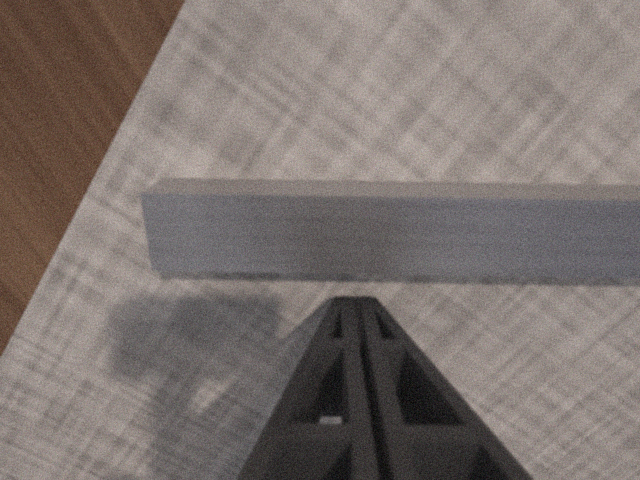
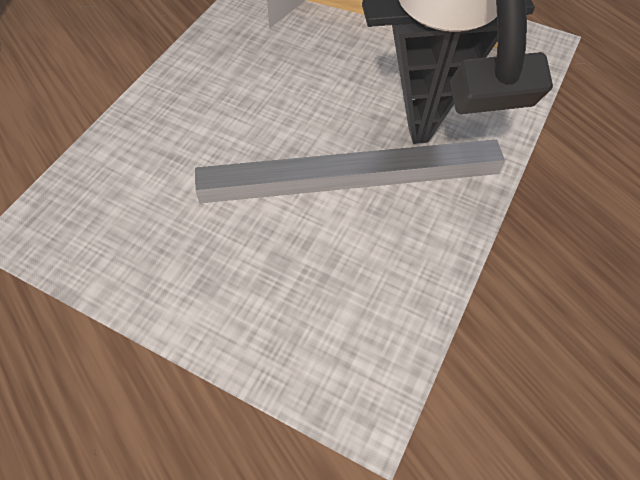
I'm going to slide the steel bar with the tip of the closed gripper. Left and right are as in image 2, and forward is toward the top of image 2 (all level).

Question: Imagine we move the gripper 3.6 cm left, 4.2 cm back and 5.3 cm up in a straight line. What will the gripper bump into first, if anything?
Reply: Nothing
